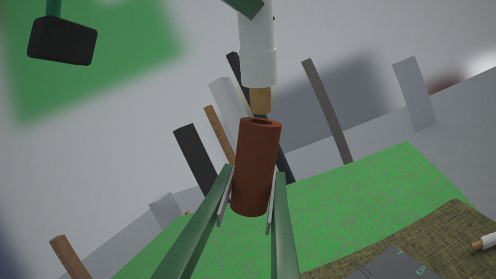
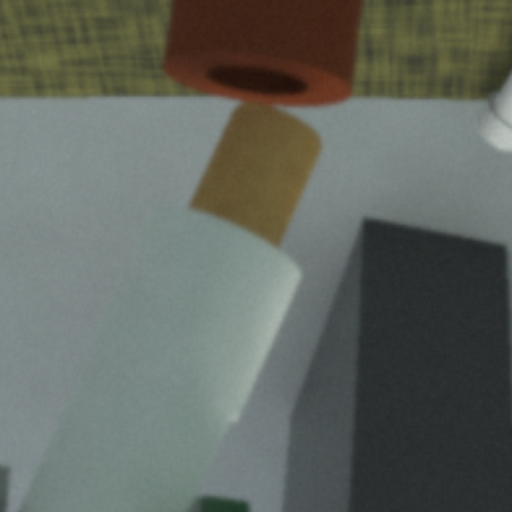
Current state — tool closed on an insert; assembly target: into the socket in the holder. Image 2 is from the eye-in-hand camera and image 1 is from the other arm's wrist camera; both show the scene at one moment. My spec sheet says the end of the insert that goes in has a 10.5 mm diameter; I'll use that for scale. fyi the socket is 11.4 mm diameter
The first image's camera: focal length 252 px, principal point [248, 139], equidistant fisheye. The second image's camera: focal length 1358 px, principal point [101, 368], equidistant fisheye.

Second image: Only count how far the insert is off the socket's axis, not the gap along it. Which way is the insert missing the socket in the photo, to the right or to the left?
It's missing it to the right.
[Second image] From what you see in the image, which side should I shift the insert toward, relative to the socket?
The left
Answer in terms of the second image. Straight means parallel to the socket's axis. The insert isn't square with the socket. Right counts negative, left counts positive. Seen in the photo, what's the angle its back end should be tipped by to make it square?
-16°
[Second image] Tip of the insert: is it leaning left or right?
Right.
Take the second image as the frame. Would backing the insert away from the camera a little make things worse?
No
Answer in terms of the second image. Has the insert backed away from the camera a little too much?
No
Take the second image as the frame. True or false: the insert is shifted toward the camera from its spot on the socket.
True
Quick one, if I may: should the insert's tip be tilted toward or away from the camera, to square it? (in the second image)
Toward
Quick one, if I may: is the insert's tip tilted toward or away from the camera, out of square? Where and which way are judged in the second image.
Away
